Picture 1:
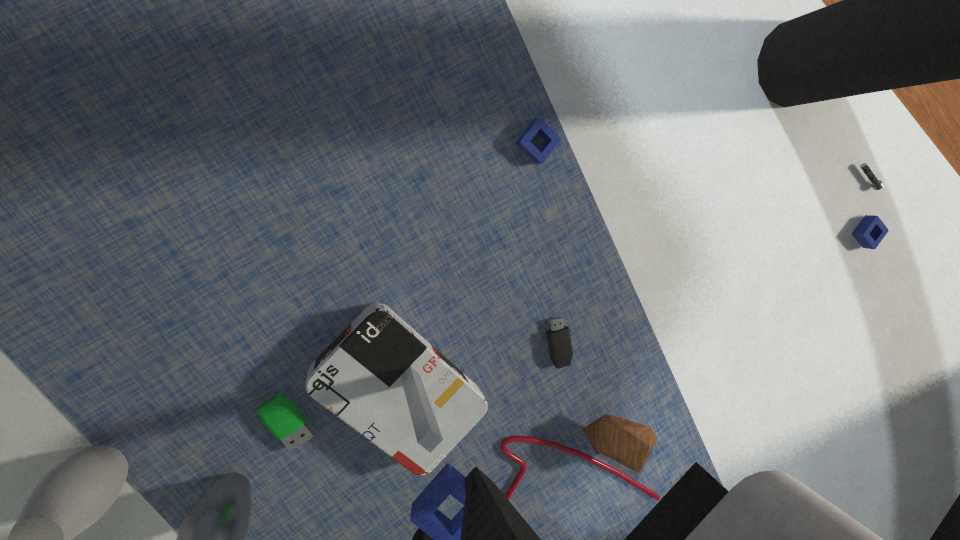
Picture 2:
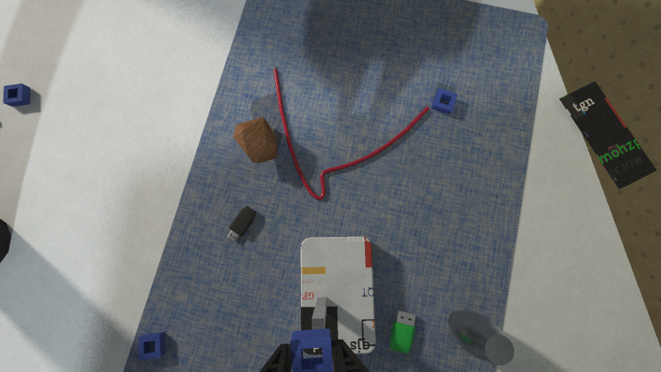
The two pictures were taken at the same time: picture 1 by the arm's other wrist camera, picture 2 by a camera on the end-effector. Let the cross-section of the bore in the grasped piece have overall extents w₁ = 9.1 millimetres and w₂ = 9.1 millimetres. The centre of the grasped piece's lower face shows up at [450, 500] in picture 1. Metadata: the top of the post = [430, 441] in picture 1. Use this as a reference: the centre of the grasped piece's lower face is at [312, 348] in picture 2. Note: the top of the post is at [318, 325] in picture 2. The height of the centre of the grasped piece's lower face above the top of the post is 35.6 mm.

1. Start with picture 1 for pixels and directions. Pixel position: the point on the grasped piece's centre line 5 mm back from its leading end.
[450, 509]
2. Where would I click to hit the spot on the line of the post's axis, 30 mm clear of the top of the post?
[445, 490]
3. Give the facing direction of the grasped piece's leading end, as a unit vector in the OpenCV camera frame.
[-0.10, -0.04, 0.99]
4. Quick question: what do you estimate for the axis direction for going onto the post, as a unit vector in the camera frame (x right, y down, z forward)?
[-0.26, -0.17, 0.95]
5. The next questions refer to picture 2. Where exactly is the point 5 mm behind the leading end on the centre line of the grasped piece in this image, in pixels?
[312, 354]
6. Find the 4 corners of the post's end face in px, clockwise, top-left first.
[311, 318], [324, 318], [324, 331], [311, 331]
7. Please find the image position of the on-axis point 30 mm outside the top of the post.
[314, 343]
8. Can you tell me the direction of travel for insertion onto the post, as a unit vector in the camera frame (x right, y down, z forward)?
[0.02, 0.17, 0.99]
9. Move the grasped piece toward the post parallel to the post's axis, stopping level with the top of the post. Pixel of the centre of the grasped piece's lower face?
[316, 325]
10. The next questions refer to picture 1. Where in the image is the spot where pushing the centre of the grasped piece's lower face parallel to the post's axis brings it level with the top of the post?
[431, 439]
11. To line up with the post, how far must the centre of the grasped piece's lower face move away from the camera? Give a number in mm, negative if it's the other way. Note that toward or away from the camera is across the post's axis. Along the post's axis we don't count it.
0.6
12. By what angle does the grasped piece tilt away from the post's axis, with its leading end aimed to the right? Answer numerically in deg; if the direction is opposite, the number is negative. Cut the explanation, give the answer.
7
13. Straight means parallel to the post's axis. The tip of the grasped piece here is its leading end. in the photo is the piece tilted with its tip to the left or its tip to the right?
right
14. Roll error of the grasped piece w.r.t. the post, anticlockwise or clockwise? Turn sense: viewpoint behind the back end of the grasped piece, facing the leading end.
anticlockwise
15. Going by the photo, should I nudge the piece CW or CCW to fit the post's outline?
Nudge it 3° CW.
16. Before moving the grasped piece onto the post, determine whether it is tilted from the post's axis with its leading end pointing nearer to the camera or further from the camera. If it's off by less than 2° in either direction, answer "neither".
further
